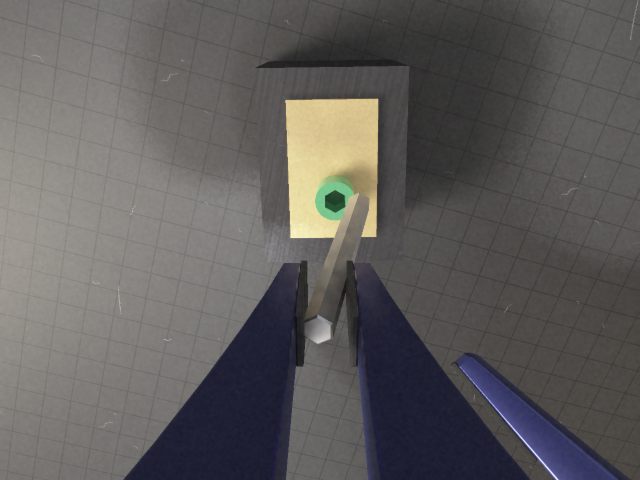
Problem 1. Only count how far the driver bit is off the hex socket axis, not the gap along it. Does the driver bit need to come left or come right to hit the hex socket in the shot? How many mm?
Left, 7.4 mm
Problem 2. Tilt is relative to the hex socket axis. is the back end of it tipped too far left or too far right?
left
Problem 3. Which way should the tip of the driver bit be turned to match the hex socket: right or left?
Left
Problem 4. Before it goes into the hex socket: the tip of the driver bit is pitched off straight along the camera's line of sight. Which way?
Toward the lens
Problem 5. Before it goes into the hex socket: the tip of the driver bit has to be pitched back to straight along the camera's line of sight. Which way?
Away from the lens
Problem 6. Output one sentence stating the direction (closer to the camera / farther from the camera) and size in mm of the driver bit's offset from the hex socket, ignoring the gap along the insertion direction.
The driver bit is 2.8 mm closer to the camera.
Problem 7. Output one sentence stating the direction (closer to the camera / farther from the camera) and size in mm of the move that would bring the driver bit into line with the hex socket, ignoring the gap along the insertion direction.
Move it 2.8 mm farther from the camera.
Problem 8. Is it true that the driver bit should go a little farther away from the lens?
Yes
